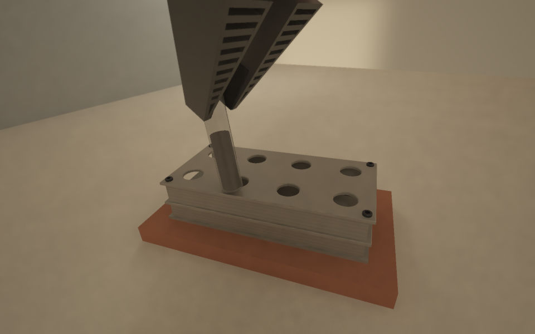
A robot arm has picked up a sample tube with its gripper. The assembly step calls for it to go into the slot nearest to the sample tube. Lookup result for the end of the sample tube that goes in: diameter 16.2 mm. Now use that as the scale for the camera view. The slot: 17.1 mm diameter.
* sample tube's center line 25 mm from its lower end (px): (225, 157)
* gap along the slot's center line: 0.20 cm
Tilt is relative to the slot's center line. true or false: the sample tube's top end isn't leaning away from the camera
false
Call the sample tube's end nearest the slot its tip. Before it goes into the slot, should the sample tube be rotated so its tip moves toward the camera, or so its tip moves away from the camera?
It should be rotated so its tip moves away from the camera.
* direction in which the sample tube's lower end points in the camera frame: [0.16, 0.89, 0.42]
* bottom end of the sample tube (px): (232, 187)
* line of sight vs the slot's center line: 59 degrees
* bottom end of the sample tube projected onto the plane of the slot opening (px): (232, 190)
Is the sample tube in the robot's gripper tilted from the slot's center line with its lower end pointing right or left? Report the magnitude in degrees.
6 degrees right
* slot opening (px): (237, 181)
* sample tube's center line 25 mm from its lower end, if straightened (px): (228, 158)
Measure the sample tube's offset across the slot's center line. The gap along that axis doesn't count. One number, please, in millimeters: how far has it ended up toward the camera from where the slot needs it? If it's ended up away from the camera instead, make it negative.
+12.0 mm
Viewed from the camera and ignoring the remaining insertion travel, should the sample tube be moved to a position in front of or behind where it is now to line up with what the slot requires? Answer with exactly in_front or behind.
behind
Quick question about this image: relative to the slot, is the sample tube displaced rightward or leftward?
It's displaced leftward.
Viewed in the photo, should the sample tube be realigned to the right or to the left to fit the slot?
Right
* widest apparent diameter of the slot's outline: 22 px
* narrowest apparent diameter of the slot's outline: 11 px
